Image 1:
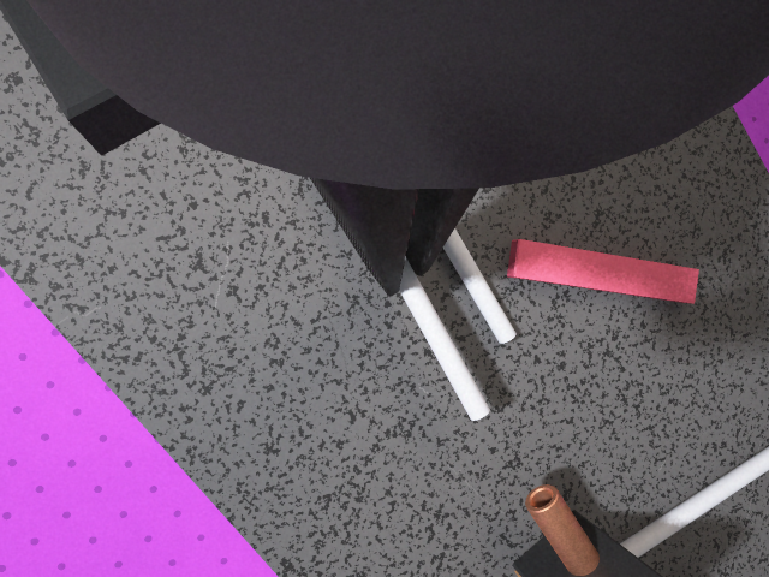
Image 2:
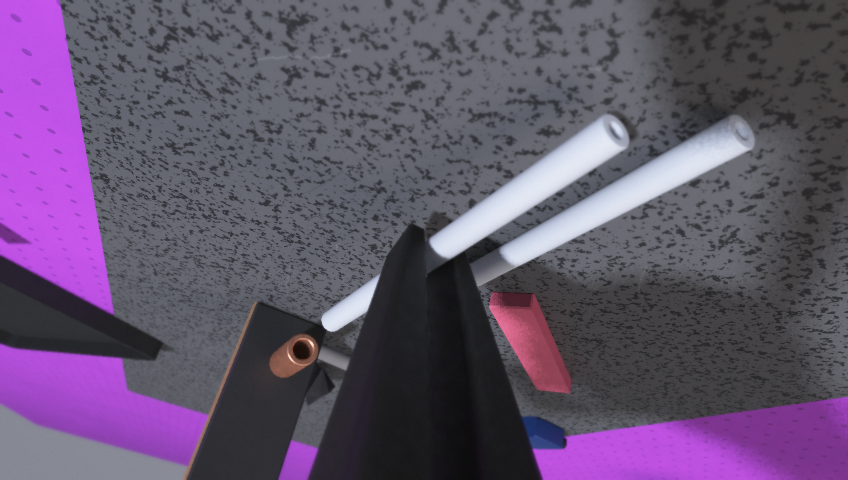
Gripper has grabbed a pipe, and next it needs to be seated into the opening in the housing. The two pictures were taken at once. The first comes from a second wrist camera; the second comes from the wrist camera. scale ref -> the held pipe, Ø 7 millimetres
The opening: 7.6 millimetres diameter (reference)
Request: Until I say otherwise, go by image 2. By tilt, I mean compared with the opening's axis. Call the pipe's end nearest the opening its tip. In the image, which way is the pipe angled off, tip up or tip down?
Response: Tip down
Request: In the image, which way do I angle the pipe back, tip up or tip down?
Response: Tip up
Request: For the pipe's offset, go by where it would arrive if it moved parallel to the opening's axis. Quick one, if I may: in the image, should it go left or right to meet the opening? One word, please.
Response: right
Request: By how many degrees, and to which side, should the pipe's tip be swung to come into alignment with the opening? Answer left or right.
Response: 6.7 degrees, right
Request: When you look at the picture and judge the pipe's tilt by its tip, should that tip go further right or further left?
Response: The tip should go further right.
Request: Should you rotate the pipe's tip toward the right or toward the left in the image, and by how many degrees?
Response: Toward the right, 6.7°
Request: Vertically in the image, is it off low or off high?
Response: High
